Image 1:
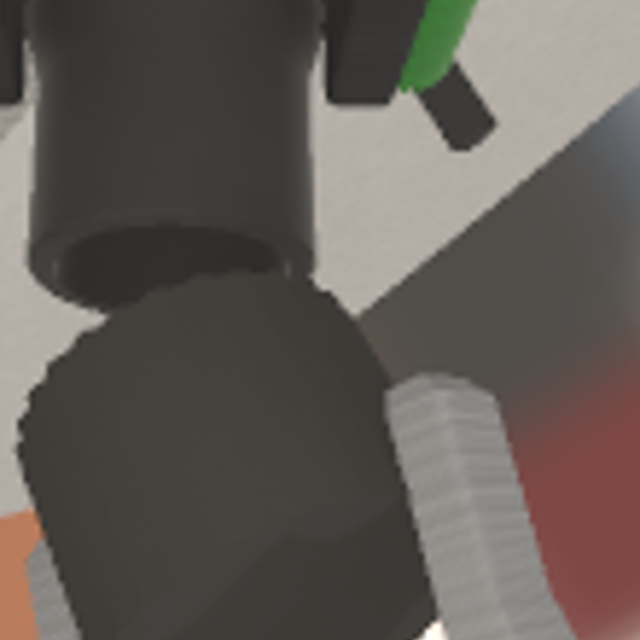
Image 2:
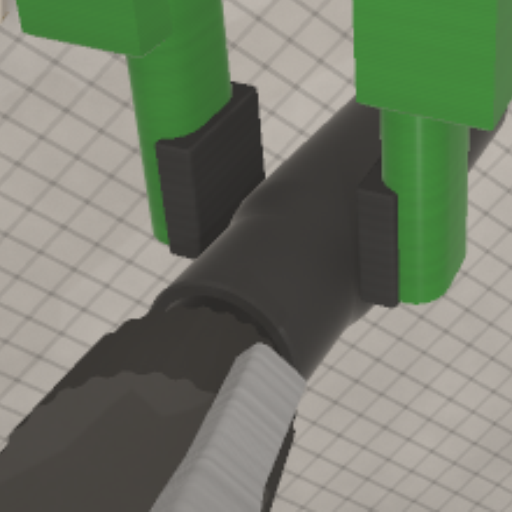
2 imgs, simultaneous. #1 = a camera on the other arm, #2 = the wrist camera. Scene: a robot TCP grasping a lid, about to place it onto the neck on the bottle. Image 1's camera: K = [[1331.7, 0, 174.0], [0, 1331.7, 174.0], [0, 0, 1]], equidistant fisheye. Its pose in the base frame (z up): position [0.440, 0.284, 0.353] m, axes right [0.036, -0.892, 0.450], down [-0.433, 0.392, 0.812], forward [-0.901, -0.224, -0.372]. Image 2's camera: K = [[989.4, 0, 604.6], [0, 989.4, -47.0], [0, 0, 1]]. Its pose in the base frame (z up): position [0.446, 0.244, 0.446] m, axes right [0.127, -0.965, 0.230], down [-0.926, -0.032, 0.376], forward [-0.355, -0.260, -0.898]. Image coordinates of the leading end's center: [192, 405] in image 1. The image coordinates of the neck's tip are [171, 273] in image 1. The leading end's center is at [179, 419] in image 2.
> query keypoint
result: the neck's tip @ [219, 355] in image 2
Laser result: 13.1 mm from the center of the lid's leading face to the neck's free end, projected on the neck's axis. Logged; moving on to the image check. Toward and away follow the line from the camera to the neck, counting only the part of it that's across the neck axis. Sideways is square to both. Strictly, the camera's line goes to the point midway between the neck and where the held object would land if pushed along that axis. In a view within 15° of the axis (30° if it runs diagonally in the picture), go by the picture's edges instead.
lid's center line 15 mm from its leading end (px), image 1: [252, 532]
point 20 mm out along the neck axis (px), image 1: [168, 478]
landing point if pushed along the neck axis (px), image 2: [231, 358]

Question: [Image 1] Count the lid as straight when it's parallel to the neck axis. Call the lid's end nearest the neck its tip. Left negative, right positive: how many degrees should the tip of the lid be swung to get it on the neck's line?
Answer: 20°

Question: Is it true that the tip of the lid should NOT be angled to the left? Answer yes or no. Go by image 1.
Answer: yes
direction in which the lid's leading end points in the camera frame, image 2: [-0.16, 0.02, 0.99]
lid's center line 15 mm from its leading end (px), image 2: [150, 469]
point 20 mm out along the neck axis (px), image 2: [135, 452]
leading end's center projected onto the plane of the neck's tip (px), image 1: [192, 274]

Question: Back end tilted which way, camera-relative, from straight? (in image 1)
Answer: Toward the camera.

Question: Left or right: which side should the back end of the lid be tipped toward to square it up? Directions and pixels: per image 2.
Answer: Left

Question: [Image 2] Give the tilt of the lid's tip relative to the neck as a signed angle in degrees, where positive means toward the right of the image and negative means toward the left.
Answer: -5°
